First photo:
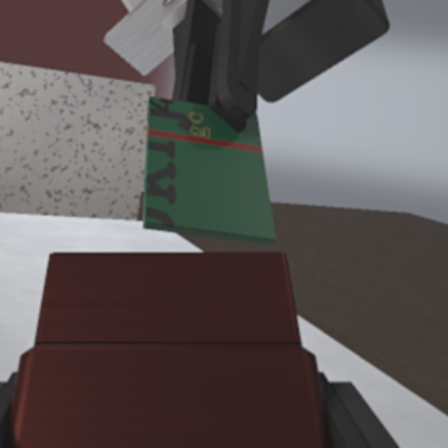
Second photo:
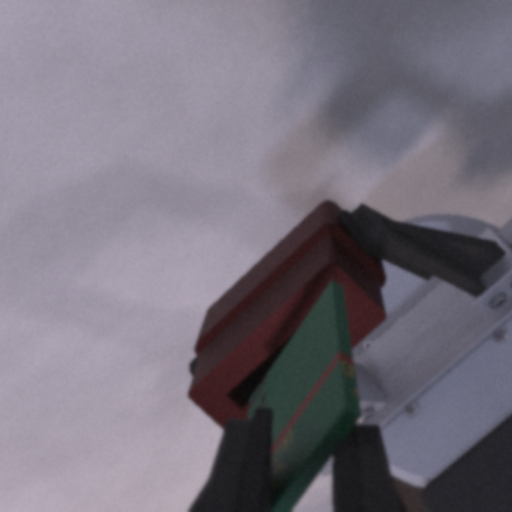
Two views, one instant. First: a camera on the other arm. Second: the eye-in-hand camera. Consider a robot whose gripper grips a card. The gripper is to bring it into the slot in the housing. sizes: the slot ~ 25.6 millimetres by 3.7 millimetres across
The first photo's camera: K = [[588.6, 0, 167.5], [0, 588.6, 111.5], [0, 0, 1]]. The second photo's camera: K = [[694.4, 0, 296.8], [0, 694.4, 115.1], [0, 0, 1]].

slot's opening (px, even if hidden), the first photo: [168, 277]
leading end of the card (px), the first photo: [209, 234]
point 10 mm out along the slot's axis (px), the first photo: [168, 225]
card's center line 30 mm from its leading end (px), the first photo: [203, 114]
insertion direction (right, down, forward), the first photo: [0.00, 0.69, -0.73]
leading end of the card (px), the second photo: [295, 343]
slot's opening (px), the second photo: [285, 356]
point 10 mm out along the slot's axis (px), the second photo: [282, 388]
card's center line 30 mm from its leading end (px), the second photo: [294, 481]
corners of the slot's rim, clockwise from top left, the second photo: [226, 395], [330, 301], [345, 315], [241, 409]
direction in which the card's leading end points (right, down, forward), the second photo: [0.00, -0.20, 0.98]
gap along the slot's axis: 11.2 mm
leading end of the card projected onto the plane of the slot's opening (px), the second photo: [297, 310]
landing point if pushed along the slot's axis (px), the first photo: [213, 292]
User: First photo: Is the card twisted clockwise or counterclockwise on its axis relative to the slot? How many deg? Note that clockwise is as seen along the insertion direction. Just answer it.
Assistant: counterclockwise, 13°
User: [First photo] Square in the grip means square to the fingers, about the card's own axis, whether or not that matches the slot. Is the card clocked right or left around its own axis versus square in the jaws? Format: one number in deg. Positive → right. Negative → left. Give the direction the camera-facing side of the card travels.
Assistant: -31
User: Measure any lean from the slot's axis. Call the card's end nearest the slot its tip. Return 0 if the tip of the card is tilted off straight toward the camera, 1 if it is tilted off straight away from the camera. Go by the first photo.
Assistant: 1
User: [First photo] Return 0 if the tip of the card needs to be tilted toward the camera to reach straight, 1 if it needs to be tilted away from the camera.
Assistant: 0
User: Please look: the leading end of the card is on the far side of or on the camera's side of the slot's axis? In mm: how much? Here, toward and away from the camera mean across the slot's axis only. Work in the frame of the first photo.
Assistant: far side, 4.9 mm
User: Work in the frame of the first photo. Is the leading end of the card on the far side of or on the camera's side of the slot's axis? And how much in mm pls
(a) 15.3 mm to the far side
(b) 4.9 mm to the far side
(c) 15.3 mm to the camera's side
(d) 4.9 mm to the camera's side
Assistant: b
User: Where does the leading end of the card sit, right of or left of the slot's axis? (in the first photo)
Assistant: right
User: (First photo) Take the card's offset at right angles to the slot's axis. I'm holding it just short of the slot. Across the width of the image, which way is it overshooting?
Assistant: To the right.
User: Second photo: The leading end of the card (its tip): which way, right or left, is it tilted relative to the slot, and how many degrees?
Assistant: Left, 2°
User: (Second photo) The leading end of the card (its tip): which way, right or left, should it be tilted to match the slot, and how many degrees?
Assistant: Right, 2°
